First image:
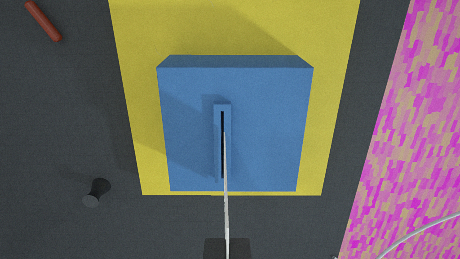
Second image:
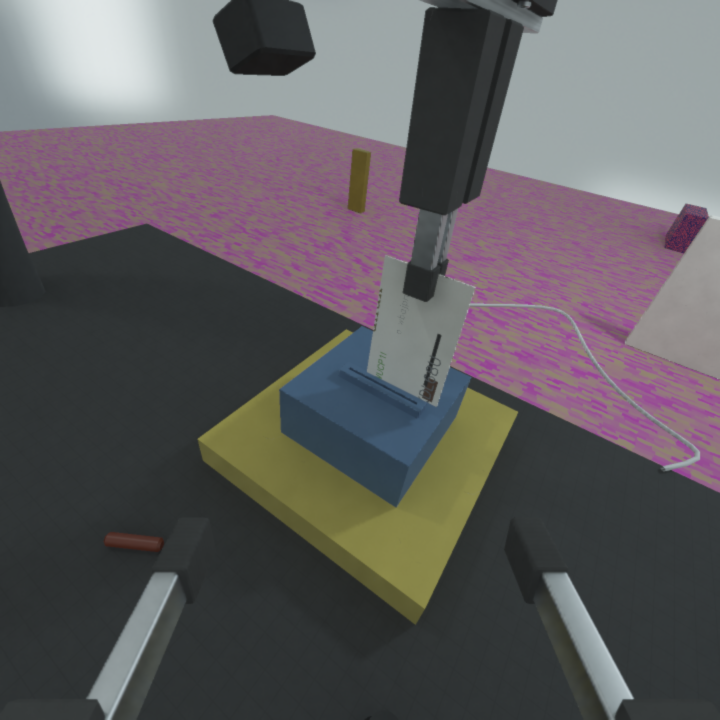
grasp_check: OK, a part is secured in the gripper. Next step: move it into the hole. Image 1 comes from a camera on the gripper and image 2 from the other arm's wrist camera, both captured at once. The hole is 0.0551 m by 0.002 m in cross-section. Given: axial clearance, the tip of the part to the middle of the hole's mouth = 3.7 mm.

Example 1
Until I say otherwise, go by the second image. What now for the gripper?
Shift the part 13 mm left and 4 mm away from the camera. Then slide it straight in.
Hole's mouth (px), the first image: (222, 147)
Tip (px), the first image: (224, 165)
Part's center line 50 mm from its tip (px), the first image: (225, 214)
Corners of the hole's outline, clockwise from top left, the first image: (220, 111), (223, 111), (223, 177), (221, 177)
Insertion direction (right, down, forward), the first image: [0.00, -0.44, 0.90]
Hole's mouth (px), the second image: (381, 385)
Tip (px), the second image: (400, 388)
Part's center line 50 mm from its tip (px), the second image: (415, 326)
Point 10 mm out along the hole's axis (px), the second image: (383, 374)
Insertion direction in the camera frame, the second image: [-0.11, 0.77, 0.63]
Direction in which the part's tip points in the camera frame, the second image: [-0.11, 0.79, 0.61]
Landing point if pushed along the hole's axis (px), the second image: (399, 392)
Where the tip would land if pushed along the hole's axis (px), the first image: (224, 162)
